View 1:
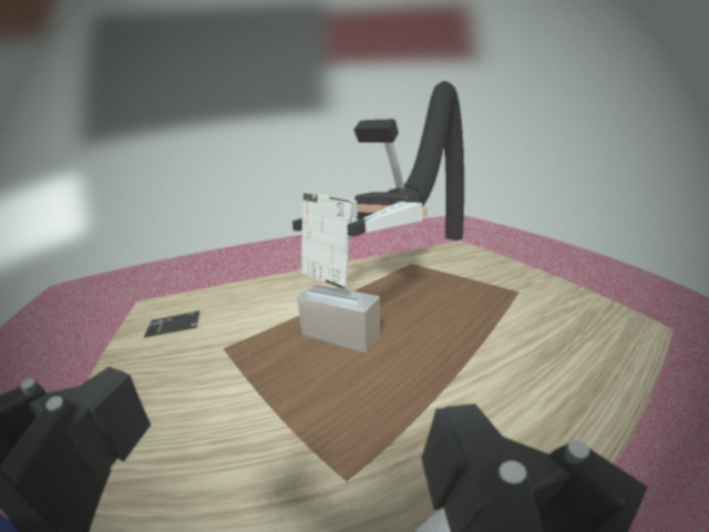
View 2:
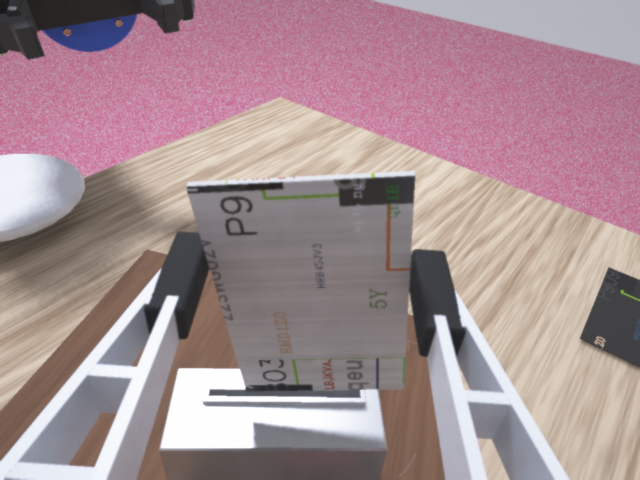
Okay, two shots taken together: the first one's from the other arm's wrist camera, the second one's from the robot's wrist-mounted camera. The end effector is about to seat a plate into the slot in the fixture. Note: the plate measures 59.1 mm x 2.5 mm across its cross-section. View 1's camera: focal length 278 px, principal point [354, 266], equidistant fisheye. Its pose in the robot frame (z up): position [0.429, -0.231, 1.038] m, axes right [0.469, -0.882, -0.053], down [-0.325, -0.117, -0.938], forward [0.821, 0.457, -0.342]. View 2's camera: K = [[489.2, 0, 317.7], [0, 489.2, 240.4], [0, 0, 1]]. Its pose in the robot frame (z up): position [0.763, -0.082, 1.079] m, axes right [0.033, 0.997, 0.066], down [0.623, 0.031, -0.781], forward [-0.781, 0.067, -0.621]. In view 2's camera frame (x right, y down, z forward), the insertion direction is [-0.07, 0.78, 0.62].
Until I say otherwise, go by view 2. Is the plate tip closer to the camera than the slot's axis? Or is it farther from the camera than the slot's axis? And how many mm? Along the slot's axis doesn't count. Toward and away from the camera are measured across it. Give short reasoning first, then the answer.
View 2: lower end at [323, 387], slot at [285, 393]
View 1: lower end at [322, 280], slot at [332, 294]
Let g be the gap along the axis, d the offset away from view 2's camera, and s the offset to the right in view 2
s ≈ 14.7 mm
In view 2 it looks 2.3 mm out along the axis: 0.56 g + 0.83 d - 0.05 s = 2.3
In view 1 it looks 15.8 mm out along the axis: 0.9 g - 0.33 d + 0.27 s = 15.8
Solving: g = 11.6 mm, d = -4.2 mm
Final answer: 4.2 mm closer
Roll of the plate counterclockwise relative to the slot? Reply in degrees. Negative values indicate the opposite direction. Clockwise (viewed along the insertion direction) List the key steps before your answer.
Across its lower end, its midline runs from [246, 388] to [403, 386]
Matched to the slot, that would run from [246, 393] to [402, 382]
So it's rolled about 4° clockwise
Final answer: -4
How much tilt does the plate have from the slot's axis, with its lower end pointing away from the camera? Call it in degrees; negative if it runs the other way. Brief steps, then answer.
Lower end at [323, 387]
50 mm back along its center line: [312, 294]
If it were straight, that would be at [335, 292]
The difference has a component of 2.2 px closer to the camera
At about 2.26 px/mm, that's 2.2 / 2.26 = 1.0 mm
Its upper end leans asin(1.0 / 50) = 1° that way, so its lower end points farther from the camera
Final answer: 1
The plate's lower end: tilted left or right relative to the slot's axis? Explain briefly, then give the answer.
Lower end at [323, 387]
50 mm back along its center line: [312, 294]
If it were straight, that would be at [335, 292]
The difference has a component of 22.9 px left
At about 3.21 px/mm, that's 22.9 / 3.21 = 7.1 mm
Its upper end leans asin(7.1 / 50) = 8° that way, so its lower end points right
Final answer: Right
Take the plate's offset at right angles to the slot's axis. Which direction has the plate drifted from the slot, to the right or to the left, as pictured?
It has drifted to the right.
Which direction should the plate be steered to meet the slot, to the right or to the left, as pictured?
It should be steered to the left.
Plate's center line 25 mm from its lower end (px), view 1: [323, 259]
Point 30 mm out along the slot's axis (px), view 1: [329, 268]
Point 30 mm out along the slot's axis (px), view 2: [287, 344]
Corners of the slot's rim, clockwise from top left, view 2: [209, 388], [360, 390], [361, 398], [207, 396]
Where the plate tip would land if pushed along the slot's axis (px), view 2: [321, 405]
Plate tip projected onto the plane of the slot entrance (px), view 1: [323, 290]
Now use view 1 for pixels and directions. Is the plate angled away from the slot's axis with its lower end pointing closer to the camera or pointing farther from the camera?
Farther
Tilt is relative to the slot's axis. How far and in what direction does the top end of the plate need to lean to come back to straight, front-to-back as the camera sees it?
4° away from the camera
